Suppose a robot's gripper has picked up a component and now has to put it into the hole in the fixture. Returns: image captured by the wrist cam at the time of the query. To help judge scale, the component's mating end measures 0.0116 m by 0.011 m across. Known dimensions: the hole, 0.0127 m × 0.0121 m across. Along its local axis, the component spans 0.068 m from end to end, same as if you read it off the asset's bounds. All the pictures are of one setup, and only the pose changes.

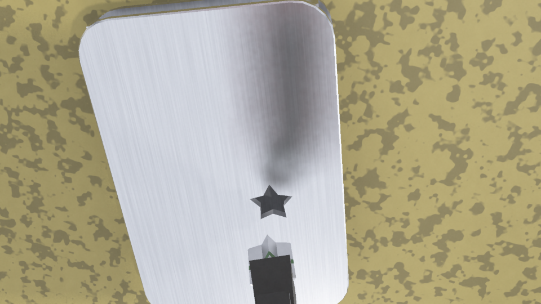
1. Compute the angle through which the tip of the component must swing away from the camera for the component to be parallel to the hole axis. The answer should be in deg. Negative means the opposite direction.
4
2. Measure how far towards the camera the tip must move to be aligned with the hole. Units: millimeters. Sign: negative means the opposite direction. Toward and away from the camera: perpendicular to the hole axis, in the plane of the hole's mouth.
2.7
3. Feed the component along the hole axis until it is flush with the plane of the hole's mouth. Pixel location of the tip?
(272, 211)
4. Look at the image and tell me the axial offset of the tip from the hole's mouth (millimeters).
18.4

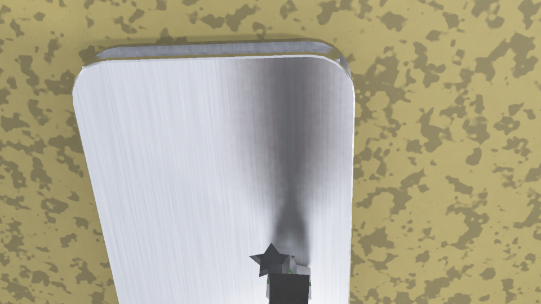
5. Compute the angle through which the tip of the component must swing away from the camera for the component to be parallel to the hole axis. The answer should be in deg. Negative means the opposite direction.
-3
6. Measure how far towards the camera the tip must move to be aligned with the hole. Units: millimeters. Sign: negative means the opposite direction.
2.7
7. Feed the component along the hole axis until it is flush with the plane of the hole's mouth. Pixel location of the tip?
(289, 270)
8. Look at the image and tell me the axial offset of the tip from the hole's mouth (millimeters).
0.5

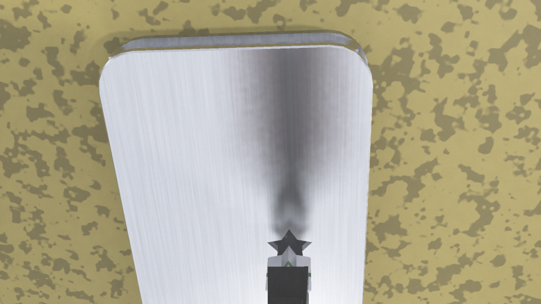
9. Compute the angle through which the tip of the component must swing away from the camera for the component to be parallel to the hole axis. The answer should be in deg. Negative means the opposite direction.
0
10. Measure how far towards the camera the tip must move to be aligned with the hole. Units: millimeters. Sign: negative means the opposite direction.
0.0
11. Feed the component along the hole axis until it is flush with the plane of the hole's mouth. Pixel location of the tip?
(289, 248)
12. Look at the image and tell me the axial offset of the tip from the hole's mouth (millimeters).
6.1

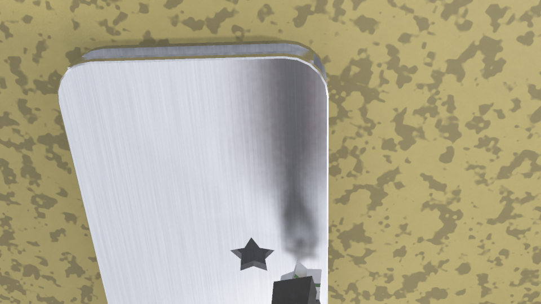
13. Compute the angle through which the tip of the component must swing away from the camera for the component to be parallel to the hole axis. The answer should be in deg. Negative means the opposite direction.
-5
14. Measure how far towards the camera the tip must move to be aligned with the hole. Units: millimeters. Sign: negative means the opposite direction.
1.6
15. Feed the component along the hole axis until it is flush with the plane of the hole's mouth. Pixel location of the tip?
(303, 264)
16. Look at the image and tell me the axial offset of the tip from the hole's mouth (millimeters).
5.7

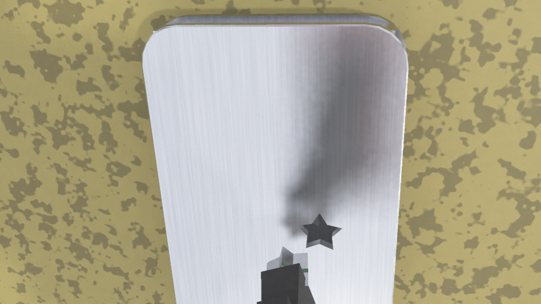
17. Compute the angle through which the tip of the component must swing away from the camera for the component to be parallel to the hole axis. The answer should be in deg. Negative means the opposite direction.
2
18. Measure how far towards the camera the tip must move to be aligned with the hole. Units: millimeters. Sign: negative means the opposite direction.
5.1
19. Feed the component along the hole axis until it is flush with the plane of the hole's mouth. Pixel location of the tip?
(293, 243)
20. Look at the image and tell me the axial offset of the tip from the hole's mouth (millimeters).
9.0

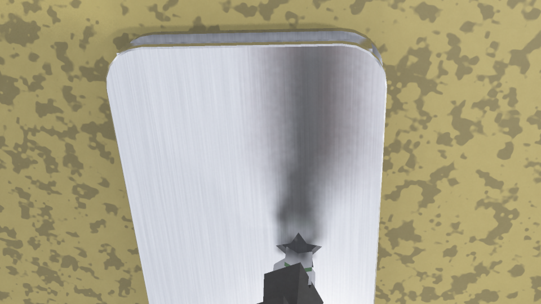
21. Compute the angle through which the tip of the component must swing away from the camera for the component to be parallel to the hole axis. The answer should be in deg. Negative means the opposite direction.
0
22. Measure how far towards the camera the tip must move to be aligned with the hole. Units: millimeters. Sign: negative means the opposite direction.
1.6
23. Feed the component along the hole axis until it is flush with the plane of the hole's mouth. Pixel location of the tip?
(296, 256)
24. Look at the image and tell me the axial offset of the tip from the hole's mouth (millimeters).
2.6

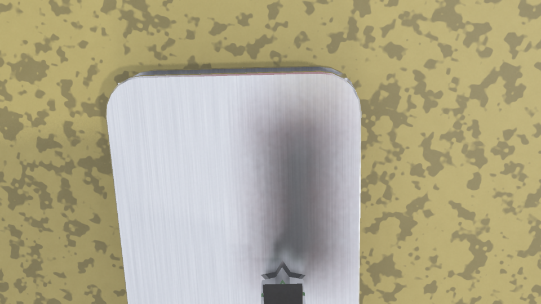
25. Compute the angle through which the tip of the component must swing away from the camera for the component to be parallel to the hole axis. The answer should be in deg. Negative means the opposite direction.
4
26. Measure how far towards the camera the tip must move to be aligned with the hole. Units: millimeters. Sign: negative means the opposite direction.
0.0
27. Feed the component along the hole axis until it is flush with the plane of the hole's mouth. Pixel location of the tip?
(283, 281)
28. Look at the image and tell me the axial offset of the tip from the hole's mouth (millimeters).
1.9

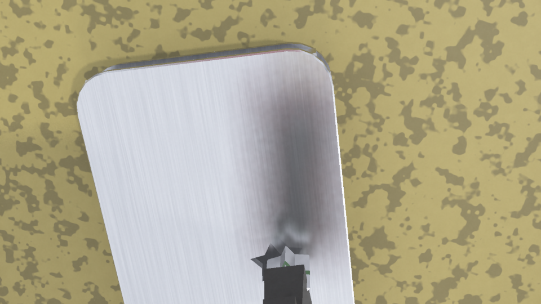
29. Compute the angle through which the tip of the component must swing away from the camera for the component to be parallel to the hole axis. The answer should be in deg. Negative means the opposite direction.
9
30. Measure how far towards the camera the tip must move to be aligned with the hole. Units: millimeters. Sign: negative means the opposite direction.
-2.8
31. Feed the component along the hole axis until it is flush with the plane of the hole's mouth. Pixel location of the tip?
(289, 256)
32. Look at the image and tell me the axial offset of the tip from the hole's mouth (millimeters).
3.1
